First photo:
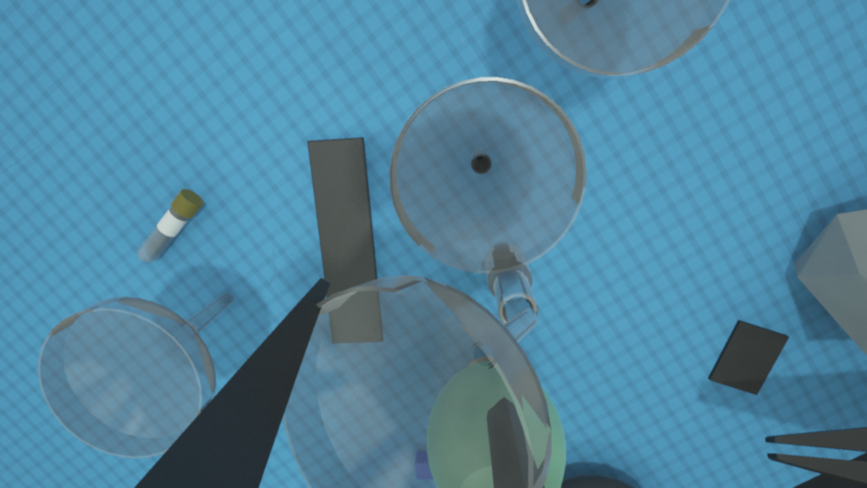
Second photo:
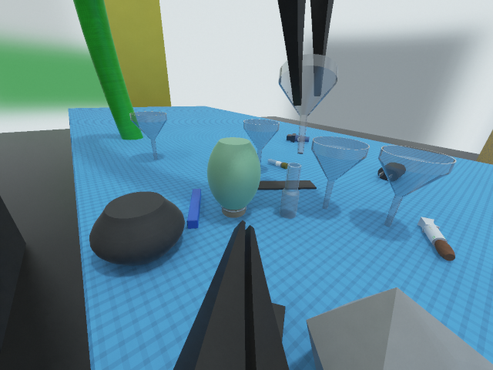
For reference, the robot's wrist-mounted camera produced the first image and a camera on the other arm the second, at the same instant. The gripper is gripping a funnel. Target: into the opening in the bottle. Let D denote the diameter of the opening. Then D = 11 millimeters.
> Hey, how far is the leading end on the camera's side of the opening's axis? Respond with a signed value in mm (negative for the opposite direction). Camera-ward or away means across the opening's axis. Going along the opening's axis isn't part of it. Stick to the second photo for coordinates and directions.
1.1

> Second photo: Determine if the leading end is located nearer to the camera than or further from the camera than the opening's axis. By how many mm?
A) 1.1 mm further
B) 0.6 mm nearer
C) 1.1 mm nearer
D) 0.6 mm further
C
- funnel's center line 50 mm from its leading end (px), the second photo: (304, 102)

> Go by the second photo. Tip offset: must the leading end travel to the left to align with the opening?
yes

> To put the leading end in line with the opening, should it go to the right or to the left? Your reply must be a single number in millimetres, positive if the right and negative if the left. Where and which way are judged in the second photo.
-3.8
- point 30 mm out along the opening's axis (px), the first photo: (529, 351)
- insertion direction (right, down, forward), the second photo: [-0.05, 0.90, 0.42]
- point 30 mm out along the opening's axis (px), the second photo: (298, 134)
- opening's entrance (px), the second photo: (294, 164)
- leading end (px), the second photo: (300, 153)

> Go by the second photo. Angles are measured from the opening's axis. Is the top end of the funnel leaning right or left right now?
Left
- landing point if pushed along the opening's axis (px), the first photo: (525, 302)
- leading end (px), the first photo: (529, 317)

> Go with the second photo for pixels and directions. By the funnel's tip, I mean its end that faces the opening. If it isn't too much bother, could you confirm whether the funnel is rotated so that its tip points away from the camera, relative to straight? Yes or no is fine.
No
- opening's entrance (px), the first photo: (518, 311)
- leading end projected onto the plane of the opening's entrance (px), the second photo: (298, 165)

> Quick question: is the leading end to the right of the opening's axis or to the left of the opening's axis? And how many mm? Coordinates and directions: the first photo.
right, 3.1 mm

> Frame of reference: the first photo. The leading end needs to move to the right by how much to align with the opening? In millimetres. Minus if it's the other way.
-3.1
